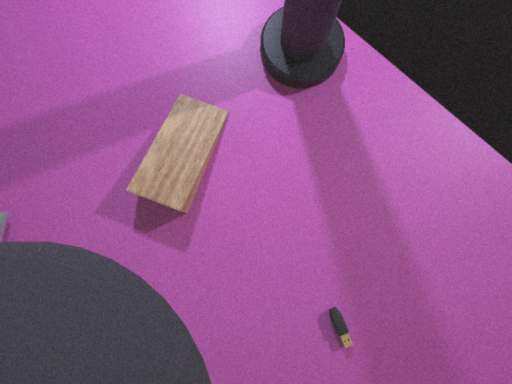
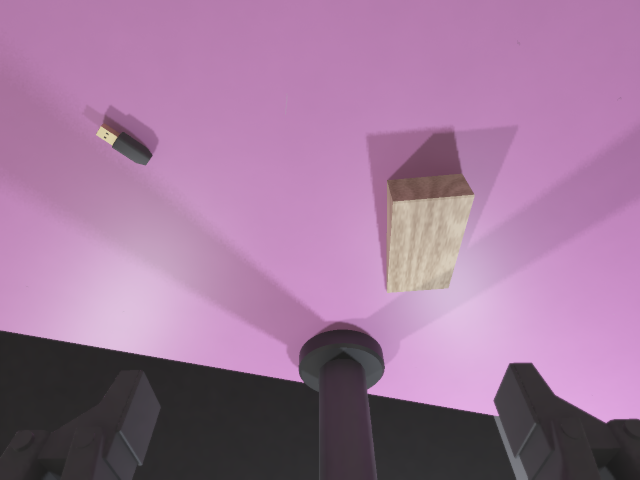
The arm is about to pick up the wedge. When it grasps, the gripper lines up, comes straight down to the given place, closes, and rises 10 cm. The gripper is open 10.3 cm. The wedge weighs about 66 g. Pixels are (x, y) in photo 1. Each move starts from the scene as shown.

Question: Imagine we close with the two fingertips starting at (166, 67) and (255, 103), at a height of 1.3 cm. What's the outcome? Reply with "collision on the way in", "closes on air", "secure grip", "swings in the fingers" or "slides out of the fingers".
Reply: closes on air

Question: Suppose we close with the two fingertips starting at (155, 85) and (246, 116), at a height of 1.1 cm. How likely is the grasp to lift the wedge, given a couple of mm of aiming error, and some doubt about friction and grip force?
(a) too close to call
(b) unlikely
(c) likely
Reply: b

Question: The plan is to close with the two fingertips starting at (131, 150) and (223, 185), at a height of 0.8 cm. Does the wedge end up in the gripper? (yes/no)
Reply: yes

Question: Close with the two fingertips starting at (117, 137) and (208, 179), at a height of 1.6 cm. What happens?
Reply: It's held firmly, and lifts cleanly.

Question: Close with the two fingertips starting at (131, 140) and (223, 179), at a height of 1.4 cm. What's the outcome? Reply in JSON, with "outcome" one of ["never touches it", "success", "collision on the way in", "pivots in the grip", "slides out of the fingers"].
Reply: {"outcome": "success"}

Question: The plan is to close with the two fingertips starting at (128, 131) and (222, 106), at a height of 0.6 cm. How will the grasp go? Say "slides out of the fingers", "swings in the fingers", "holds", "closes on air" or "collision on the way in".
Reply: slides out of the fingers

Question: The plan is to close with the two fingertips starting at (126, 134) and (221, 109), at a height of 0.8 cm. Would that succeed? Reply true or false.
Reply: false

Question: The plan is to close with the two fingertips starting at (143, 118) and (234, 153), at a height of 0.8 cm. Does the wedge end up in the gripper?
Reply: Yes

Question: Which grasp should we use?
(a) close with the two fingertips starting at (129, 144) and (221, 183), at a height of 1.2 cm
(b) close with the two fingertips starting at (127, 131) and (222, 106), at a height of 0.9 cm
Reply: (a)

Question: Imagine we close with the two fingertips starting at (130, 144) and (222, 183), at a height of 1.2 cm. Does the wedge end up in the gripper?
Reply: Yes.
